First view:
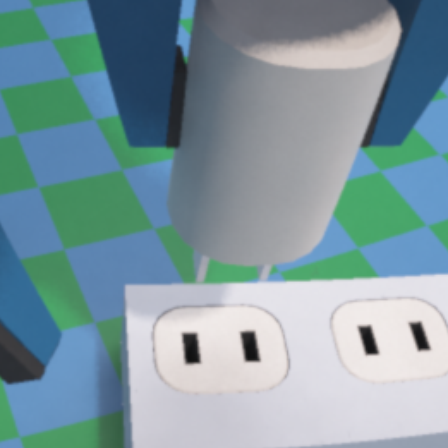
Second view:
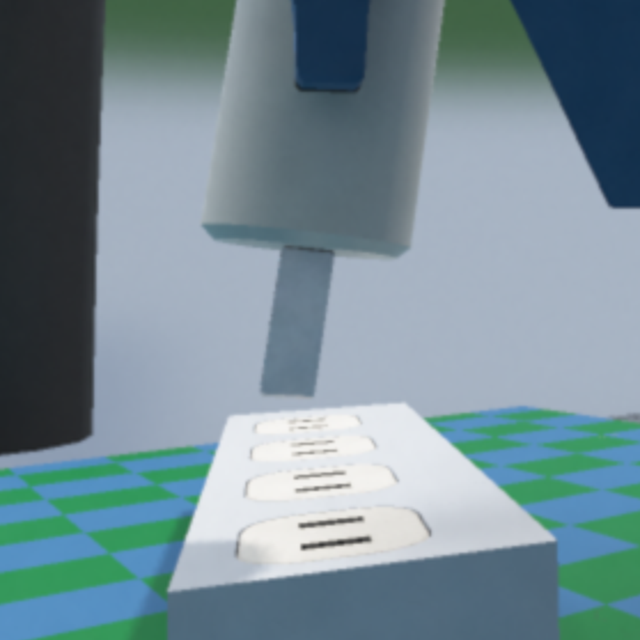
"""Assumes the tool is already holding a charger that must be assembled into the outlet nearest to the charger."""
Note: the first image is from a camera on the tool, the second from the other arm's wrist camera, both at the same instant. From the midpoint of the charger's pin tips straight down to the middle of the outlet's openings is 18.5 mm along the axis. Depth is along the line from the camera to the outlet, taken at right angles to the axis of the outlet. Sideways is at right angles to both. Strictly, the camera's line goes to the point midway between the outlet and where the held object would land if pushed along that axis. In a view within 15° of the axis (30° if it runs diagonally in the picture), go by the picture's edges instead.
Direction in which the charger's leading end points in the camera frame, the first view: [-0.01, 0.69, 0.72]
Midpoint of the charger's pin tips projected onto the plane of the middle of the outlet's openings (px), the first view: [216, 325]
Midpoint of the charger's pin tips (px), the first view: [229, 269]
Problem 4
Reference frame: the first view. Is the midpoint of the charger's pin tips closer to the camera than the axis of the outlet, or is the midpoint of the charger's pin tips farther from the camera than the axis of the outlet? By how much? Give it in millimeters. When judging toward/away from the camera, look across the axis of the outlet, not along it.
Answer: Farther, 6 mm
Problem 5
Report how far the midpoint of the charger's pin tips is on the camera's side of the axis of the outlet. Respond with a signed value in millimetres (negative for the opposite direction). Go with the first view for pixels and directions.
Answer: -6
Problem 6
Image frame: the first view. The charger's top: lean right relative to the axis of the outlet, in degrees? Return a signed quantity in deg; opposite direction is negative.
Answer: 3
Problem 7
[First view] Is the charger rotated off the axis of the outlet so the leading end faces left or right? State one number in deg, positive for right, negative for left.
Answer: -3
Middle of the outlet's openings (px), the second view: [334, 532]
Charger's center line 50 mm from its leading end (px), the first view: [281, 82]
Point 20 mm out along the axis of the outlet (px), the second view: [333, 378]
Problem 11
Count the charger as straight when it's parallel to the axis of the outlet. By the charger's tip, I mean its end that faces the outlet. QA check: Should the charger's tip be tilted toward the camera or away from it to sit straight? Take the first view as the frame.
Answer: The tip should be tilted 7° toward the camera.
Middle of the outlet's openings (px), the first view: [220, 347]
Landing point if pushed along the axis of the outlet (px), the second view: [285, 538]
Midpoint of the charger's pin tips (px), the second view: [285, 393]
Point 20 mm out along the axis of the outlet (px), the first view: [235, 286]
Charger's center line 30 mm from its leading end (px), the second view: [319, 167]
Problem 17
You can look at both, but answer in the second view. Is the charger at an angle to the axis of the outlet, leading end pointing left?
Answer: Yes
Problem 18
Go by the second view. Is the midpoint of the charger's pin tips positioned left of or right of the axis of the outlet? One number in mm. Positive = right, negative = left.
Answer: -6
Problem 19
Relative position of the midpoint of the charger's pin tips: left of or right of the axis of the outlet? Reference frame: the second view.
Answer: Left
